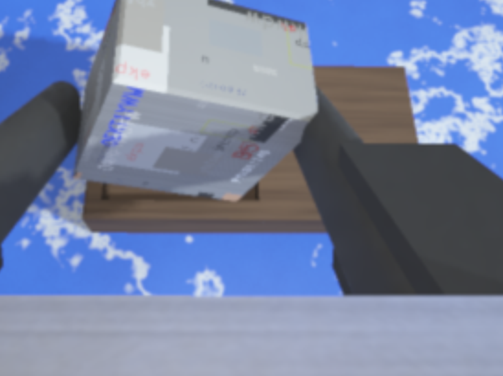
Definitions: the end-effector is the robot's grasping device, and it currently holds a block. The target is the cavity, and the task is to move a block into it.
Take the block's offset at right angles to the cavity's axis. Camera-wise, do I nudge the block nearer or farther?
farther
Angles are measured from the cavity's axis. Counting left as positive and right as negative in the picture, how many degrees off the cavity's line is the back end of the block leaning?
-21°
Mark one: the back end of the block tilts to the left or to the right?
right
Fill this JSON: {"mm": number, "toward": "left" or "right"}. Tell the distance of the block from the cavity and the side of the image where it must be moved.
{"mm": 6.2, "toward": "right"}
